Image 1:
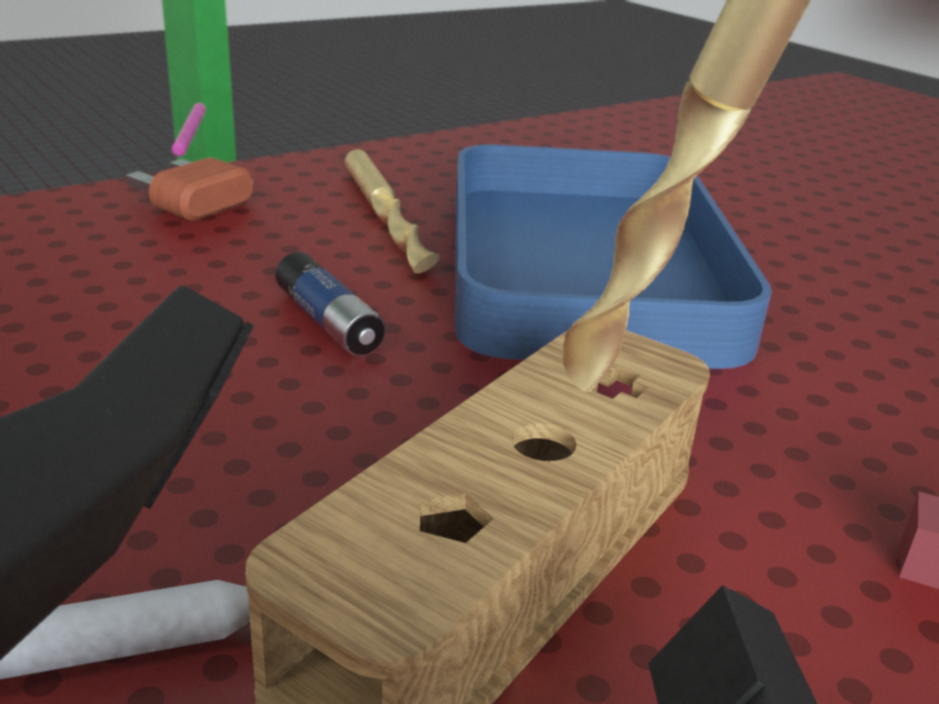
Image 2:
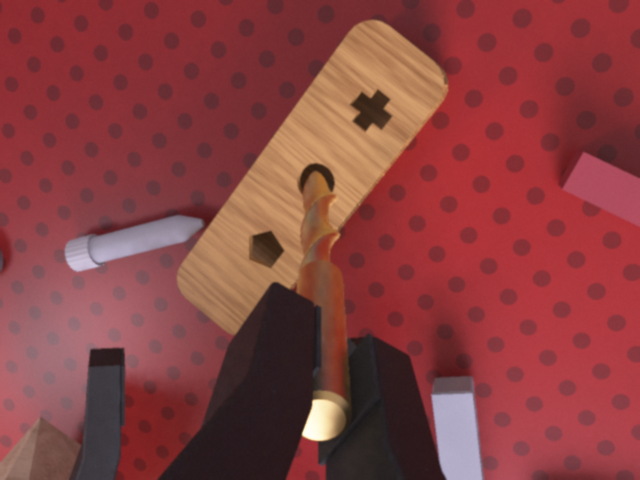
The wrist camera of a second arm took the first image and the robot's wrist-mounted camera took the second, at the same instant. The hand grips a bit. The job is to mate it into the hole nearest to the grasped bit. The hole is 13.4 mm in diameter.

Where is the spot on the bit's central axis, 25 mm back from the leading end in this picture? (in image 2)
(319, 216)
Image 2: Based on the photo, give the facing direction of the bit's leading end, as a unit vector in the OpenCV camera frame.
[0.00, -0.43, 0.90]
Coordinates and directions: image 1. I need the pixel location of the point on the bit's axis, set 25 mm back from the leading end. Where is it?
(626, 276)
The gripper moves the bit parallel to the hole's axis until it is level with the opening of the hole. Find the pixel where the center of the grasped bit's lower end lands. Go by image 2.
(330, 179)
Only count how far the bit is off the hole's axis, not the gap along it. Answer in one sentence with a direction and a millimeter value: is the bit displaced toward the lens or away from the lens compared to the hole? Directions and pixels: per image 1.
It is displaced 2 mm away from the lens.
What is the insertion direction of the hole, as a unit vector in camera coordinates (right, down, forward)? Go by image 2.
[0.22, -0.21, 0.95]
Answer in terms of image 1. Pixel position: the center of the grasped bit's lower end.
(577, 372)
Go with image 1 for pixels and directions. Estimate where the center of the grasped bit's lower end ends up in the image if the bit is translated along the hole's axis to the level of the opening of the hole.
(568, 439)
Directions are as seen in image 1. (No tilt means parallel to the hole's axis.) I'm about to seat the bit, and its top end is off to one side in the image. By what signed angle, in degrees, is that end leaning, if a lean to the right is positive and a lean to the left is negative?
15°
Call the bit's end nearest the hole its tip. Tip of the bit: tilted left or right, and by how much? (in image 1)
Left by 15°
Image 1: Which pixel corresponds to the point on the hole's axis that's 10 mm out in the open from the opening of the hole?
(548, 400)
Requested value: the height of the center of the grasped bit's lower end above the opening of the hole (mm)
16
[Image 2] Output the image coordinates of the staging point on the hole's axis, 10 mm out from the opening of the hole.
(308, 186)
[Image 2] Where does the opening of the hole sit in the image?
(315, 182)
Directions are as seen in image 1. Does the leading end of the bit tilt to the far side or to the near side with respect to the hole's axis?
Far side
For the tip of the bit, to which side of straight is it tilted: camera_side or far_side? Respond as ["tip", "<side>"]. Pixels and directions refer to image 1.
["tip", "far_side"]
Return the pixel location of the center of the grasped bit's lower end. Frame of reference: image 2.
(319, 186)
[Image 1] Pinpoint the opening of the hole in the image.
(543, 441)
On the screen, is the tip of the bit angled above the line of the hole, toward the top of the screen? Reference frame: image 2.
Yes
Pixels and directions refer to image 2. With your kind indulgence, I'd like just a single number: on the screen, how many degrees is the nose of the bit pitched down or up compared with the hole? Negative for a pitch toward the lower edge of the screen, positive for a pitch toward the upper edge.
+13°
